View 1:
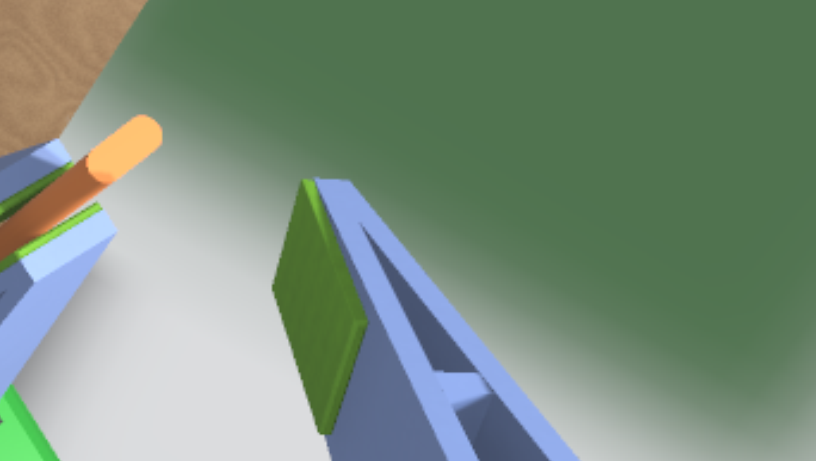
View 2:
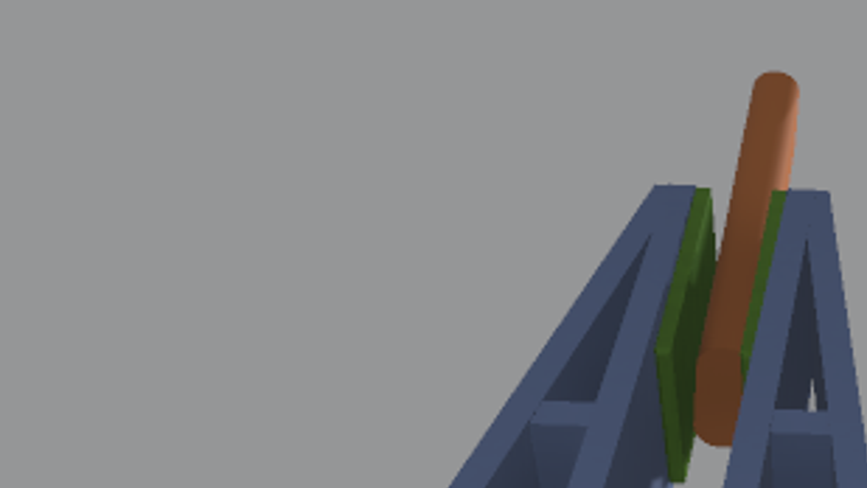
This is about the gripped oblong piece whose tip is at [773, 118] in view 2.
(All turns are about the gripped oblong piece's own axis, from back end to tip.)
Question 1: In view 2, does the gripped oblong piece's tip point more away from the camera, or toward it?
Away
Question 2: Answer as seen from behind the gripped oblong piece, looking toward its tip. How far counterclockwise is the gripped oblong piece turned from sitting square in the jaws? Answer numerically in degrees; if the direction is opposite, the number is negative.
-6
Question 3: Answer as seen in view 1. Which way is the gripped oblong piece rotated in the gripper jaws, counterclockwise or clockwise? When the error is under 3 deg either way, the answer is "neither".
Counterclockwise
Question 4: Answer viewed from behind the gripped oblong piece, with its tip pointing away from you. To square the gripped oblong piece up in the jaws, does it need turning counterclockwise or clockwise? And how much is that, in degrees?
Counterclockwise, 6 deg
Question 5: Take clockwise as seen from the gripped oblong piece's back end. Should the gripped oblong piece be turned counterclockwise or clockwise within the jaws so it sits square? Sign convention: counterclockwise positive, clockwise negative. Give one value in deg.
6
